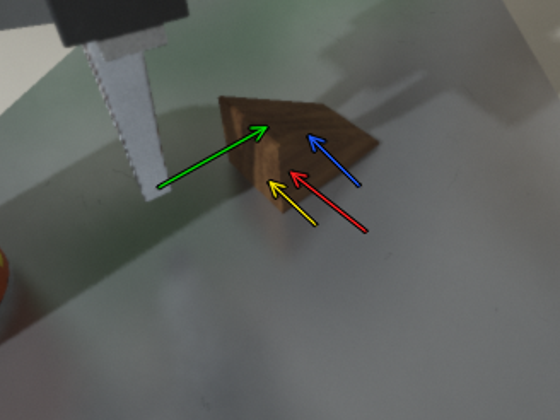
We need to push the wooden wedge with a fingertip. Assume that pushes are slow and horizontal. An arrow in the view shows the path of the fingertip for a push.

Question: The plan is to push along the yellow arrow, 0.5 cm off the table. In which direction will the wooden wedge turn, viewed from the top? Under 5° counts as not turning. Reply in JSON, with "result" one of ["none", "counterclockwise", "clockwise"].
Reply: {"result": "clockwise"}
